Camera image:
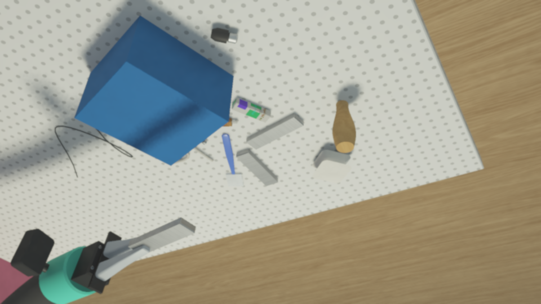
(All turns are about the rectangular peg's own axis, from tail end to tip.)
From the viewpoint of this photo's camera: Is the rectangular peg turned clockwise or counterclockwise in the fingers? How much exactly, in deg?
2° counterclockwise
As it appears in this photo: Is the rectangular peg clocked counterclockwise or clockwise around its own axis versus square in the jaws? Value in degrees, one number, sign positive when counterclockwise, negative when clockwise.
2
